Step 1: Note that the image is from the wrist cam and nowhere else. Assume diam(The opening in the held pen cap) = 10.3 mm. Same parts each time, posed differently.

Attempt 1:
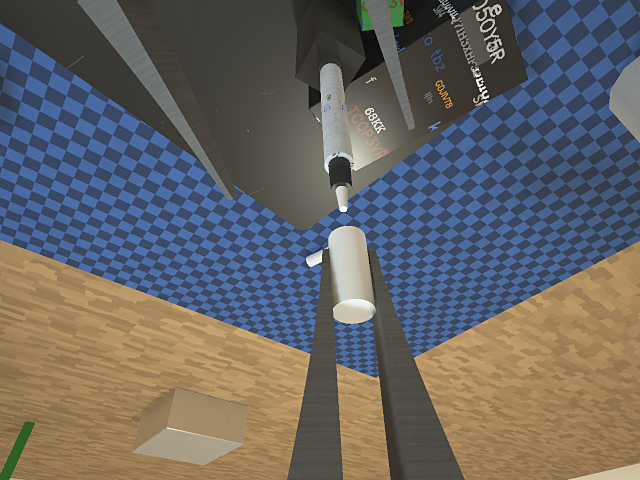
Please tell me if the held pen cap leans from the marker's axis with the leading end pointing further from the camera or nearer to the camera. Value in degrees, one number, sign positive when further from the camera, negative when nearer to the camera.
0.0
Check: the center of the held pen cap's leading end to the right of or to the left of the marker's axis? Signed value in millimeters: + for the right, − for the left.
0
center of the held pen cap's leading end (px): (346, 238)
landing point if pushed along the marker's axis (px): (344, 209)
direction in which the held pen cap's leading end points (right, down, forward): [-0.02, -0.72, 0.70]

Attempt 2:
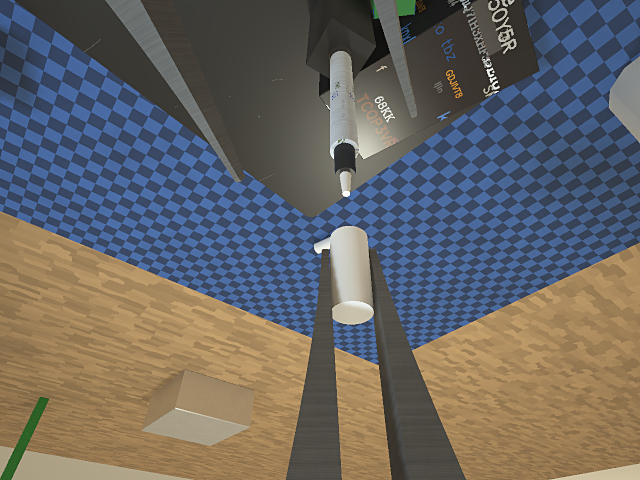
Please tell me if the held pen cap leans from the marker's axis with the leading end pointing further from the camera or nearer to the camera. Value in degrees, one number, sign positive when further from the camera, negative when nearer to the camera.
-0.3
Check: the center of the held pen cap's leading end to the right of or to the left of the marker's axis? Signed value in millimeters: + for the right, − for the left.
0
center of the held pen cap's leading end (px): (348, 238)
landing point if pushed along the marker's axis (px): (346, 193)
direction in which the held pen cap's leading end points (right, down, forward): [0.02, -0.74, 0.67]

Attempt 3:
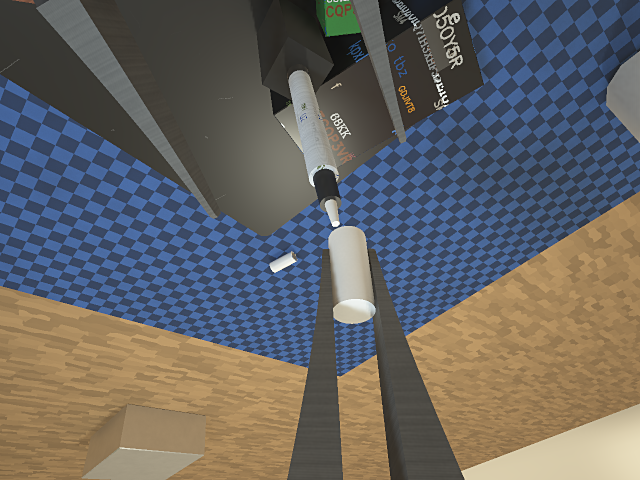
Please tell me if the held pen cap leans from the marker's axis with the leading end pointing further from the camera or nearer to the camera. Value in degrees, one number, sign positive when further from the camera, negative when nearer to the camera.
2.1
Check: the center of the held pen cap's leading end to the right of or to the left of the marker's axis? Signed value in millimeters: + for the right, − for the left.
3
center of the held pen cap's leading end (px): (346, 238)
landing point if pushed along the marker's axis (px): (341, 219)
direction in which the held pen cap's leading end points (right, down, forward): [-0.02, -0.72, 0.70]

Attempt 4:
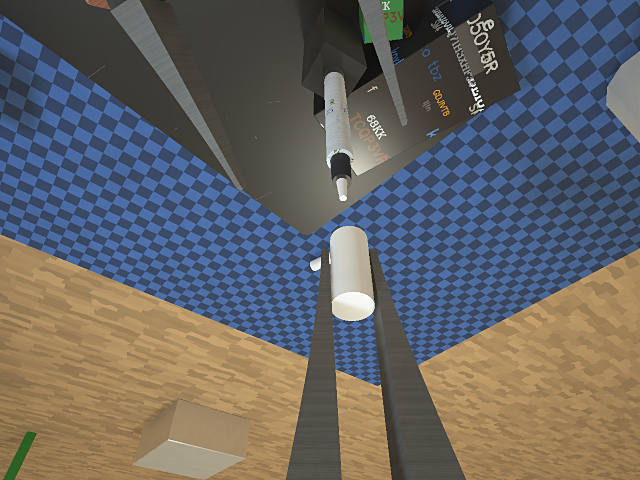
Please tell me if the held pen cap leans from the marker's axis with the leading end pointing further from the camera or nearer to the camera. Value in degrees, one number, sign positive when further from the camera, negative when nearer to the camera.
3.5
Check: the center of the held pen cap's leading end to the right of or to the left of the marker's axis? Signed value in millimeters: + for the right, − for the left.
1
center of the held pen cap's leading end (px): (348, 239)
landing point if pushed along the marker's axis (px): (344, 188)
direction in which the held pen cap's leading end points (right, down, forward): [0.02, -0.65, 0.76]

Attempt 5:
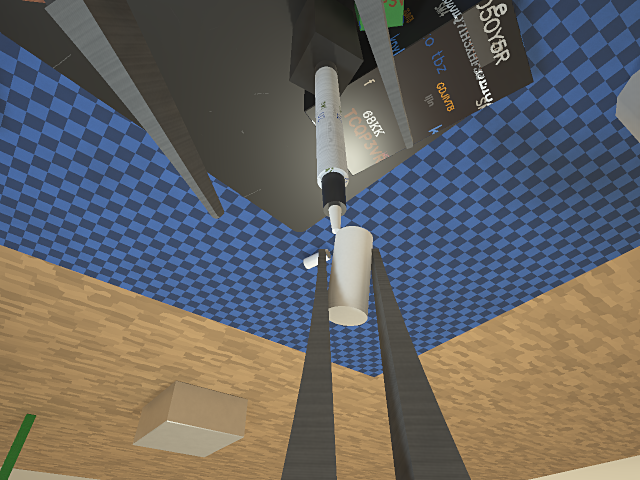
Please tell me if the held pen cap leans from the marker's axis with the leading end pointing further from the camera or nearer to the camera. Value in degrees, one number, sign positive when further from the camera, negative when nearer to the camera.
-5.2
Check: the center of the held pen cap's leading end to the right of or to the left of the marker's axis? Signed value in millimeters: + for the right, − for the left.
6
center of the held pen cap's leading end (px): (354, 237)
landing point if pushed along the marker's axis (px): (353, 232)
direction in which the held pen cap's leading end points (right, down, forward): [0.13, -0.79, 0.59]

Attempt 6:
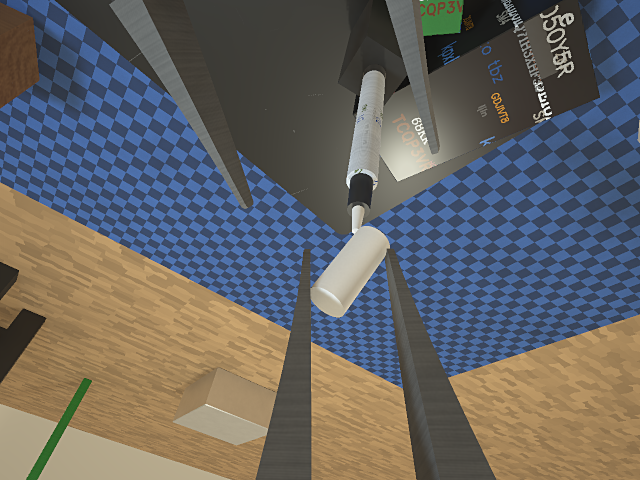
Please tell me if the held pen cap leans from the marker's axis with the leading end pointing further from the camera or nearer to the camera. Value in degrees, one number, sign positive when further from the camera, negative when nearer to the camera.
-1.3
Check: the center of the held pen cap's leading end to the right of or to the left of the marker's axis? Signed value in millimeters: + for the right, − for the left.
6
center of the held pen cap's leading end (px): (373, 240)
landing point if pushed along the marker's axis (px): (373, 233)
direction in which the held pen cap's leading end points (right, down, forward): [0.55, -0.62, 0.56]

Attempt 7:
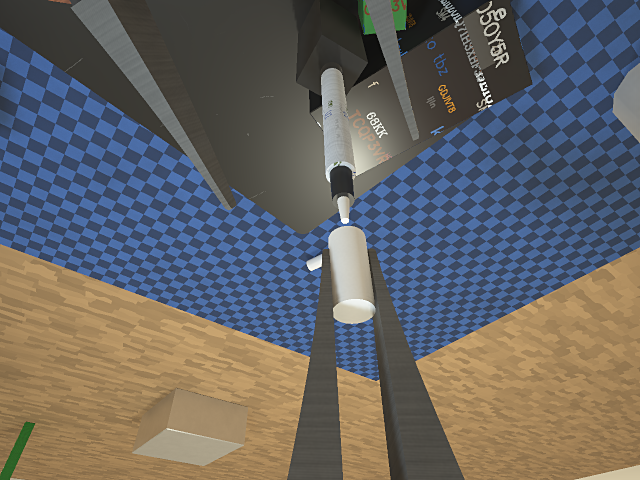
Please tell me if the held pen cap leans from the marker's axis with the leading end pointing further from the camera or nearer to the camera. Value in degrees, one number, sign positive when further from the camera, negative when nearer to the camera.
0.0
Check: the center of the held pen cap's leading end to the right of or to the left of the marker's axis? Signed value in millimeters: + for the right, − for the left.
0
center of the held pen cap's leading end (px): (346, 238)
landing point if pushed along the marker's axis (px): (345, 220)
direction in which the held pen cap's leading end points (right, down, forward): [-0.02, -0.72, 0.70]

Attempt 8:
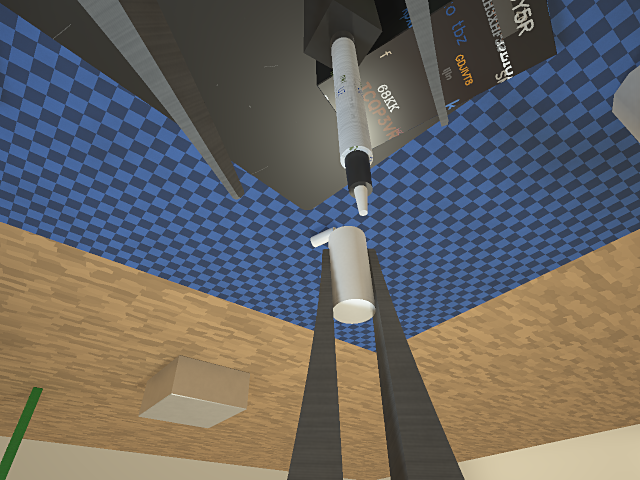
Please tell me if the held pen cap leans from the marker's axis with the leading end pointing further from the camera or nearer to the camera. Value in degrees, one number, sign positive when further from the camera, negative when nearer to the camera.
4.5
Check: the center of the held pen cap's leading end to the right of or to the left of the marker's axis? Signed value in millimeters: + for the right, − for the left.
-7
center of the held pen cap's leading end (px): (346, 238)
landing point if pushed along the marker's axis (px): (346, 230)
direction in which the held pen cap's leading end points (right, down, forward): [-0.02, -0.72, 0.70]
